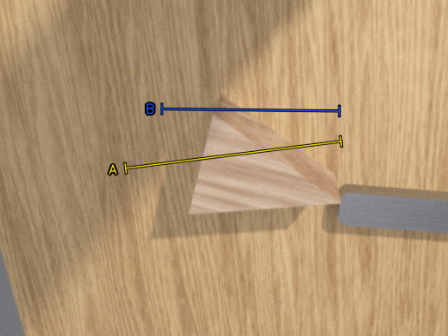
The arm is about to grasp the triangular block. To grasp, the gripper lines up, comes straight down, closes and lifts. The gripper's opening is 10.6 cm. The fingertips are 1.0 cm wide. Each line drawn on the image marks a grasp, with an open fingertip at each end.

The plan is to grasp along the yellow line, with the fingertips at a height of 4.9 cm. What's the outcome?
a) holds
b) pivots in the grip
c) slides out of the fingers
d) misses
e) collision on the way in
d
